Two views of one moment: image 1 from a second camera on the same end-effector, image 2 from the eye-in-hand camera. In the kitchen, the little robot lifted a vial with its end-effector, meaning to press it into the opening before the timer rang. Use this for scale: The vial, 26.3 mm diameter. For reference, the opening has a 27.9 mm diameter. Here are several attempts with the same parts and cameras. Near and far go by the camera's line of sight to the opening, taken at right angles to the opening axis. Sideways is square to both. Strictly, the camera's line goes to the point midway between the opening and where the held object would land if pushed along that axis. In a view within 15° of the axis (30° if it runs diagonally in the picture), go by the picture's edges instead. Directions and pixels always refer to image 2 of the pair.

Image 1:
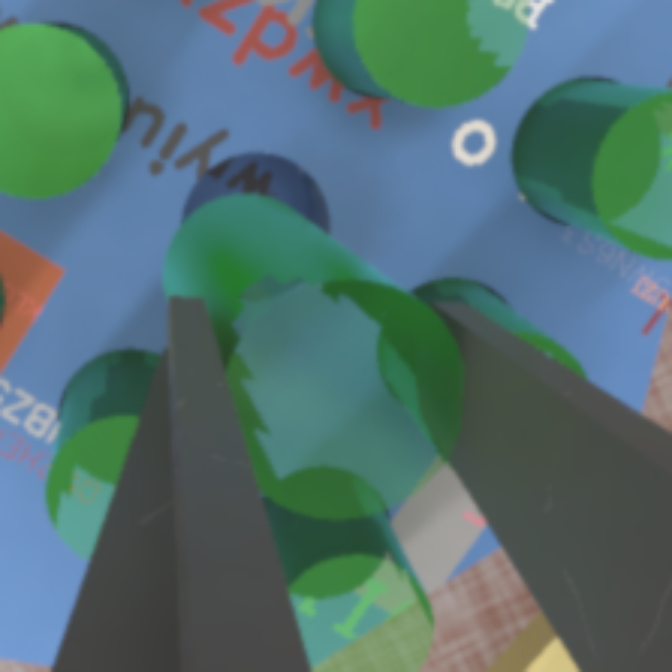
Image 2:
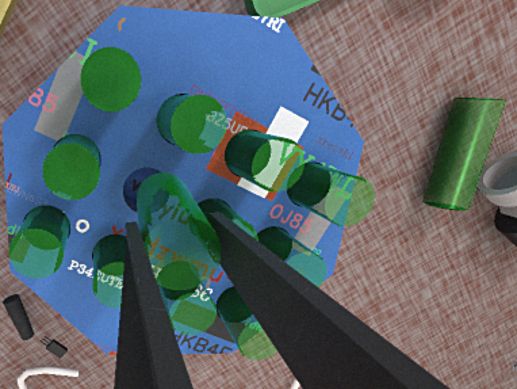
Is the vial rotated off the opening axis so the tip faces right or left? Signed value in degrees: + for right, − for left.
4
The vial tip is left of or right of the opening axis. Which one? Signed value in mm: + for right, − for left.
4
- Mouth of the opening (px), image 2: (146, 191)

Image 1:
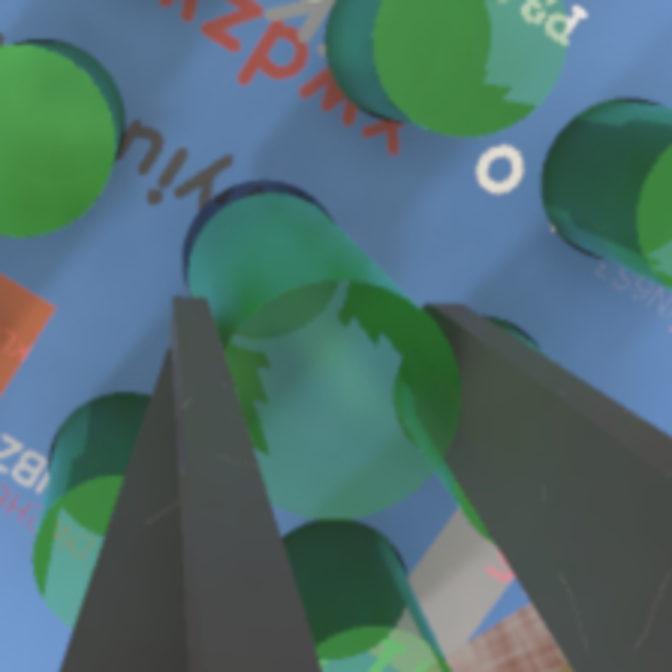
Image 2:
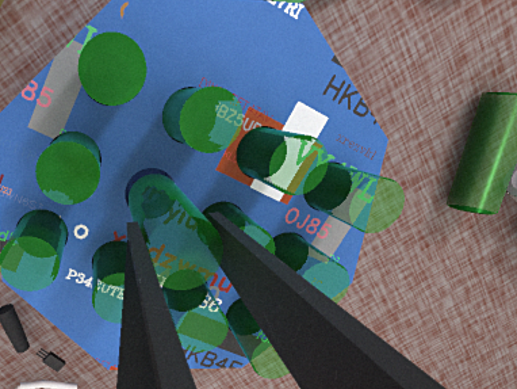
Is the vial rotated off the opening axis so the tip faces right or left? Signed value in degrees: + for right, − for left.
0
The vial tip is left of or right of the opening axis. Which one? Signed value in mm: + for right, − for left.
0
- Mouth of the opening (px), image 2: (150, 193)

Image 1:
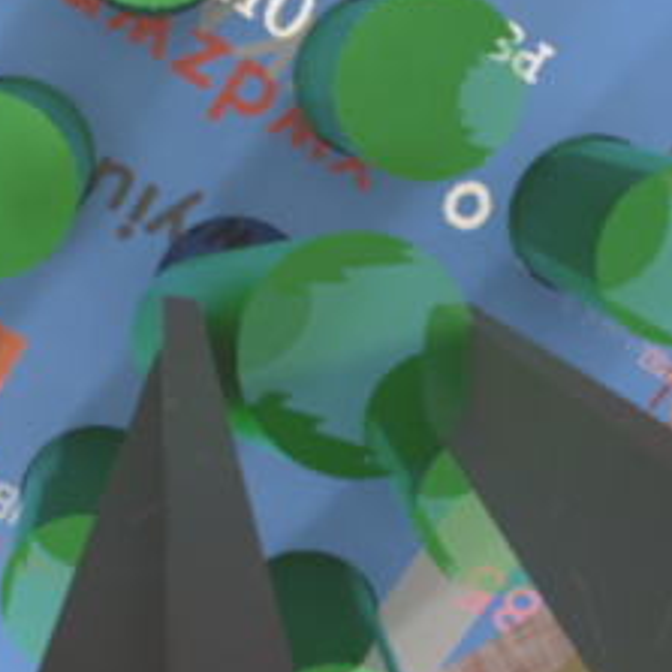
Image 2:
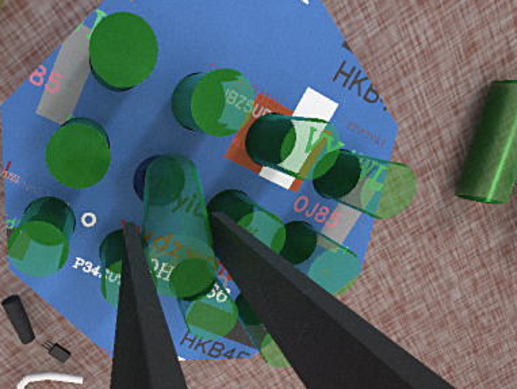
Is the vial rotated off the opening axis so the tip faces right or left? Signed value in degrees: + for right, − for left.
8
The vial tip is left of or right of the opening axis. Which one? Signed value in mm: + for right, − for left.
4
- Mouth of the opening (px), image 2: (159, 181)
